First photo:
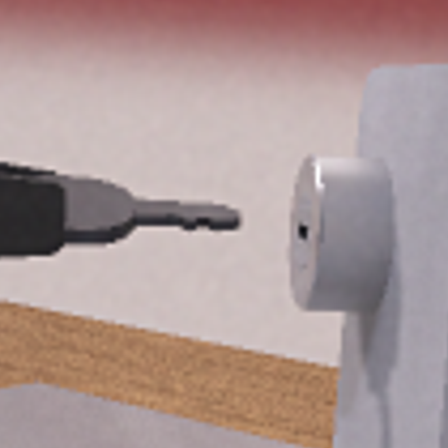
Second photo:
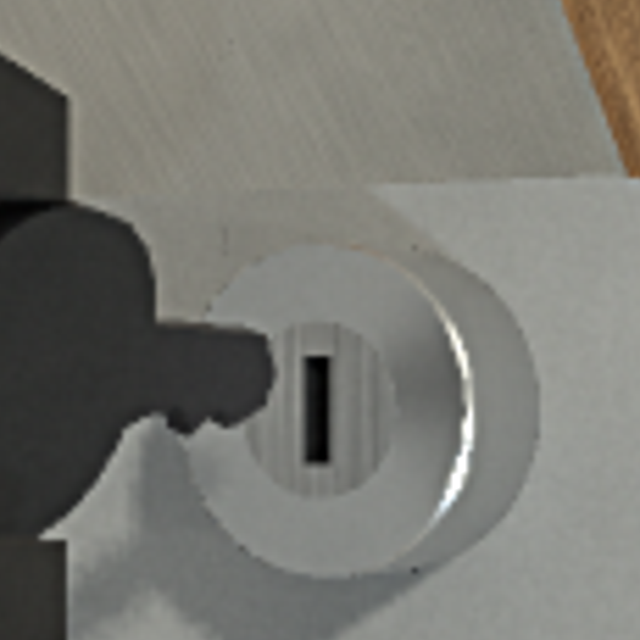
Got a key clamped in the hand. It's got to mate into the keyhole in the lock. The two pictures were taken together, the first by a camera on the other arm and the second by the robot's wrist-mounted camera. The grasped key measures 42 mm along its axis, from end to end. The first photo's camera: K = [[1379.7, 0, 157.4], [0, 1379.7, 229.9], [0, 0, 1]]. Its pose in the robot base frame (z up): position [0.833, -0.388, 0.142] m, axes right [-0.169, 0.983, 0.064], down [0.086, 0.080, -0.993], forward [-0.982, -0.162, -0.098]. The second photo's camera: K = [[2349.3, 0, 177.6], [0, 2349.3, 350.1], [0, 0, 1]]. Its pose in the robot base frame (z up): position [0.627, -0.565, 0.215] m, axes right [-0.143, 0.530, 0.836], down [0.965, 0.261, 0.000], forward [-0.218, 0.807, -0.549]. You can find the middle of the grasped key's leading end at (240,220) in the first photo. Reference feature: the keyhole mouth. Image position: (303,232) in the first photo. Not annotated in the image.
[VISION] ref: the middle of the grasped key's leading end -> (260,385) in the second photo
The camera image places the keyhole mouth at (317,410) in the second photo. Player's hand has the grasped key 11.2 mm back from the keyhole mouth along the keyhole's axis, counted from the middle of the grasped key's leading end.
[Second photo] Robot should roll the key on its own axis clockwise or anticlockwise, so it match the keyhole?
anticlockwise
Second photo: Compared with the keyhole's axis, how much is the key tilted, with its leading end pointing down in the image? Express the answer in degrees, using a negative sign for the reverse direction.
2
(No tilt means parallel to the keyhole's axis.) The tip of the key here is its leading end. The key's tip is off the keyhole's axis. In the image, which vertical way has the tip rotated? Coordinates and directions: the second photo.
Down
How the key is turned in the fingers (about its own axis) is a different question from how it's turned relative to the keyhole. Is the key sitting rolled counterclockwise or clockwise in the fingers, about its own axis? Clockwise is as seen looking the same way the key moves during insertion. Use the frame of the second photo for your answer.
clockwise
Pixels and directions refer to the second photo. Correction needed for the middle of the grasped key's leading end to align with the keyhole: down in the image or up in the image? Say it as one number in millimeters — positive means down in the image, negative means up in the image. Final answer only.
2.0
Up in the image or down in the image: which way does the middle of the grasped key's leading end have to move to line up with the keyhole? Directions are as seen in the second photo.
down
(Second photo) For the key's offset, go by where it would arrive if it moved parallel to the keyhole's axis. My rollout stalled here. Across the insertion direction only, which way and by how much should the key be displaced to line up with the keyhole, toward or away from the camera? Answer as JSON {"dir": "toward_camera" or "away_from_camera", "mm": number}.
{"dir": "away_from_camera", "mm": 1.3}
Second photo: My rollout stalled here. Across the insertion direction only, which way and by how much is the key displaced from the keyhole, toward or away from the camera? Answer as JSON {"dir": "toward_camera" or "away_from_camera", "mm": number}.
{"dir": "toward_camera", "mm": 1.3}
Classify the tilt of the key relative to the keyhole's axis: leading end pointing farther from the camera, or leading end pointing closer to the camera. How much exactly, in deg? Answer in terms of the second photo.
0°
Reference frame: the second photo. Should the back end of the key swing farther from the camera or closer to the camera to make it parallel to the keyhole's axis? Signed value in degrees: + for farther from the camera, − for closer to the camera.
0
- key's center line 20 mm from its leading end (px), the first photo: (128,213)
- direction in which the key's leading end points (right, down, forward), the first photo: [1.00, 0.06, 0.06]
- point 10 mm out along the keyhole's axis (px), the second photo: (253,411)
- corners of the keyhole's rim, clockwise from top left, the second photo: (304,355), (331,355), (331,465), (303,464)
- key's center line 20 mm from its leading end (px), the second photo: (113,377)
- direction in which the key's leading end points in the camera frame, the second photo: [0.54, 0.04, 0.84]
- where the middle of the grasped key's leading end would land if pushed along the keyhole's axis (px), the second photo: (331,385)
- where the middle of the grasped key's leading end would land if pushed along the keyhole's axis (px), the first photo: (301,223)
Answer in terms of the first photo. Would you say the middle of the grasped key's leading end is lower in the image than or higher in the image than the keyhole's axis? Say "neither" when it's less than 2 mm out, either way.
neither
